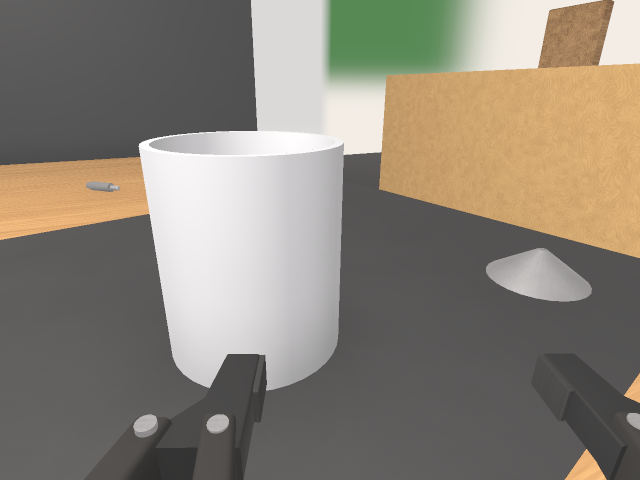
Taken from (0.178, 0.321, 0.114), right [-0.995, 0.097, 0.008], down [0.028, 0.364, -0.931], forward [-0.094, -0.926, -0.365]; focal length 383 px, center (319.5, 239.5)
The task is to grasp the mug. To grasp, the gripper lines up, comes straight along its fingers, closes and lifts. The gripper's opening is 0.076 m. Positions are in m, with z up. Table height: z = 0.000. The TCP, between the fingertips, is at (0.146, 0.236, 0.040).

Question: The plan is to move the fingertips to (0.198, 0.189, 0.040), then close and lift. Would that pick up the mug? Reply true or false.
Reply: false
